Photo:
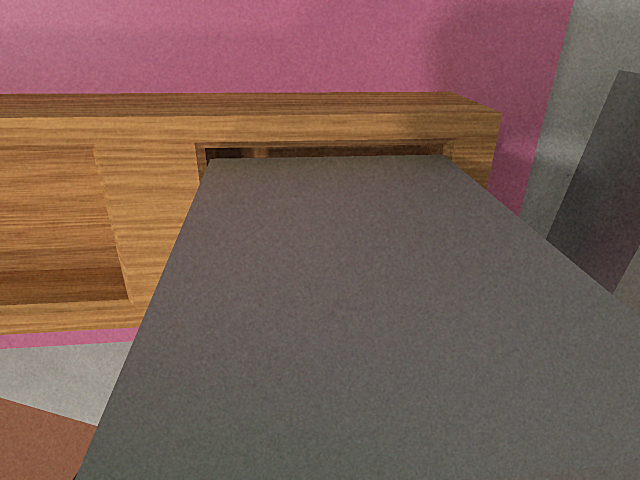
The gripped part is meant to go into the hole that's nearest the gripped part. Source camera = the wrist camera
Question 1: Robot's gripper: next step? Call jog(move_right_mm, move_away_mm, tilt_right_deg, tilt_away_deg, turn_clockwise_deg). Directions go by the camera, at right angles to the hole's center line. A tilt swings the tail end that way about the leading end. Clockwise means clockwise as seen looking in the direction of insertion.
jog(-0.1, 0.0, 0, 0, 0)

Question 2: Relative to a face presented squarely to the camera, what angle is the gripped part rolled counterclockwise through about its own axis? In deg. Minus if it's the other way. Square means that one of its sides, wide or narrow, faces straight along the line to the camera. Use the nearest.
-14

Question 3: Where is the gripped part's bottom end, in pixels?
[328, 230]

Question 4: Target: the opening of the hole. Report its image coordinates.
[326, 227]

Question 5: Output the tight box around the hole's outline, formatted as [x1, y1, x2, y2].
[203, 146, 446, 298]

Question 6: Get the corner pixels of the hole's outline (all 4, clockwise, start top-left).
[203, 150], [446, 146], [424, 288], [221, 298]

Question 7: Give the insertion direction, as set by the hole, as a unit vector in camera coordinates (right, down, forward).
[-0.10, -0.47, 0.88]

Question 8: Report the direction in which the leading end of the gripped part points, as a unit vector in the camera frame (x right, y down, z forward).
[-0.10, -0.47, 0.88]

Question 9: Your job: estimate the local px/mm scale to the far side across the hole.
3.2

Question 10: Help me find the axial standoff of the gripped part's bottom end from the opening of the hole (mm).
2 mm

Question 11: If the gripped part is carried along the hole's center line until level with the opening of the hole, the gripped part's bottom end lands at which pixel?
[327, 227]

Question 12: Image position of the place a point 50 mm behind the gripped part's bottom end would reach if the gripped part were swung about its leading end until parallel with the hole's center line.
[363, 362]
